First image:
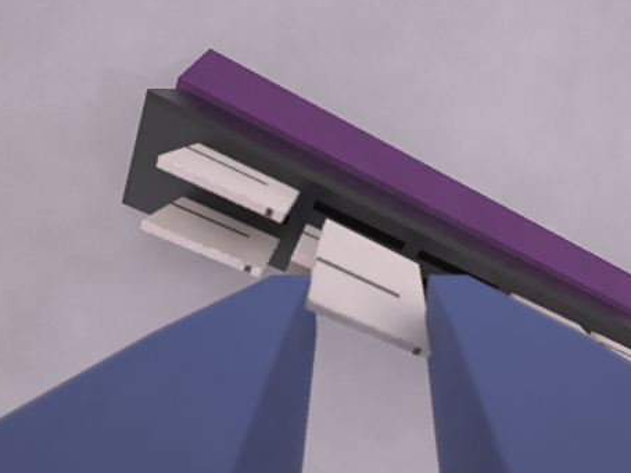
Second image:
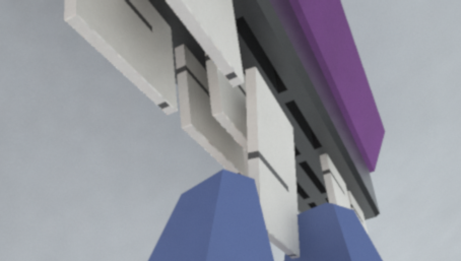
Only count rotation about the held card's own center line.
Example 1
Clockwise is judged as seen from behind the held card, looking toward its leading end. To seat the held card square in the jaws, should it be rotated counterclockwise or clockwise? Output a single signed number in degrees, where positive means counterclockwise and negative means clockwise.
+28.3
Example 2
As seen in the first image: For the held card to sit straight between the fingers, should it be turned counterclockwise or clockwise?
Counterclockwise
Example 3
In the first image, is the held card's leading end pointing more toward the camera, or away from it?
Away
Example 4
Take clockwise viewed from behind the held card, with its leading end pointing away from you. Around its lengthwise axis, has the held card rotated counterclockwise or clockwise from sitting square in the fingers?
Clockwise
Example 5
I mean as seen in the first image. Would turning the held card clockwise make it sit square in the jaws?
No
